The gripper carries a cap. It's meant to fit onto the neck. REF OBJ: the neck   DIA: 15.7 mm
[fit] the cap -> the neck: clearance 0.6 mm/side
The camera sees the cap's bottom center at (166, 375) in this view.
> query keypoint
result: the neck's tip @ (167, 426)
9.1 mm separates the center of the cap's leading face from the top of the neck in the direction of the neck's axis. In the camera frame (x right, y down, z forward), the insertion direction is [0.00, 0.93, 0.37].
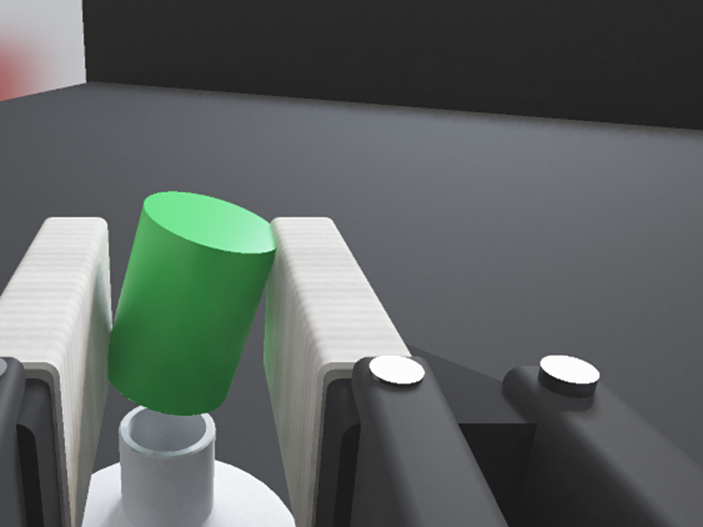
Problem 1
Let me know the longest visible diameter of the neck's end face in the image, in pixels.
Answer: 96

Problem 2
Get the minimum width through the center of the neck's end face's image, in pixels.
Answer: 58

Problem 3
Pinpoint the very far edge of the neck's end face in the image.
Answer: (166, 399)

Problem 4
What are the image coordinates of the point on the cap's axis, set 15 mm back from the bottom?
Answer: (190, 294)

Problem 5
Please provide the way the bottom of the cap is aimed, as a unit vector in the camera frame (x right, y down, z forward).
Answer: [-0.26, 0.89, 0.39]

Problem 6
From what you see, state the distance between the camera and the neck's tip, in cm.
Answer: 11.7 cm

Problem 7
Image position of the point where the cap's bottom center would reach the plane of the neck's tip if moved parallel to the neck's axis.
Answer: (166, 423)

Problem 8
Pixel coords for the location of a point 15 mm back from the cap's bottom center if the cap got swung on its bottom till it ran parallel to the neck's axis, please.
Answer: (164, 290)

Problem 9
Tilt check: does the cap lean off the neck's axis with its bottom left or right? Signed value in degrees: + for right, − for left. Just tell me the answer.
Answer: -14.8

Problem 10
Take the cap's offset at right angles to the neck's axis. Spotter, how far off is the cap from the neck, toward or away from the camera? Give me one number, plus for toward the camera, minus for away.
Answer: -1 mm

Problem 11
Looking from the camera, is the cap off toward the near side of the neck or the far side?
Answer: Far side

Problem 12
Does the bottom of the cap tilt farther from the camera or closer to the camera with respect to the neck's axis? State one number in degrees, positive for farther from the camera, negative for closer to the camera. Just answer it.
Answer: 2.4

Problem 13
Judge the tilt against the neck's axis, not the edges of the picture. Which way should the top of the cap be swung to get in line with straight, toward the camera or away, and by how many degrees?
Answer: Away from the camera, 2.4°

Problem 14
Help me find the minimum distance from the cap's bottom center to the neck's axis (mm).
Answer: 1
